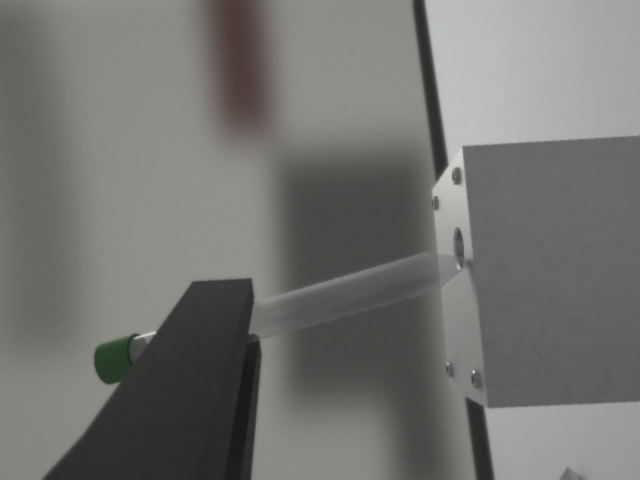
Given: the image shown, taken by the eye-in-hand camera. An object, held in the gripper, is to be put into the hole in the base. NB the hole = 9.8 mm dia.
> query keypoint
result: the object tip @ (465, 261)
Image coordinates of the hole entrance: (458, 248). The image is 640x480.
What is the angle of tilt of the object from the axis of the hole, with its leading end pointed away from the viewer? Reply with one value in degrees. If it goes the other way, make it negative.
-8
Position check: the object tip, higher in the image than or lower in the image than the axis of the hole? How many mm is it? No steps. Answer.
3 mm lower
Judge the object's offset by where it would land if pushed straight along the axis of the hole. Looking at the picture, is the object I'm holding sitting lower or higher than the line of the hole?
lower
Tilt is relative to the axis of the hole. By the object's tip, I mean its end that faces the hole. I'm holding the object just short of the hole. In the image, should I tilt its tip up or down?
Down
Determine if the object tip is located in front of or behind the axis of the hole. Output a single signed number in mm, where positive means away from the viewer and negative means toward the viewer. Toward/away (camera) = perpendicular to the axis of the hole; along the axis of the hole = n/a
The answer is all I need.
-8
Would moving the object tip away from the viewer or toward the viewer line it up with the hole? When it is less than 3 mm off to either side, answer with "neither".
Away
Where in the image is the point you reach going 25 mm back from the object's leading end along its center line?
(361, 291)
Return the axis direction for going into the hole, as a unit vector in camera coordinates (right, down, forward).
[1.00, -0.05, -0.03]
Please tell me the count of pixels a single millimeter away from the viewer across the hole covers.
1.0
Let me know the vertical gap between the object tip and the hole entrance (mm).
0
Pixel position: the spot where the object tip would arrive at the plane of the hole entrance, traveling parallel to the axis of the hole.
(467, 261)
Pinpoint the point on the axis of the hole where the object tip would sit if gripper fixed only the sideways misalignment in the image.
(456, 248)
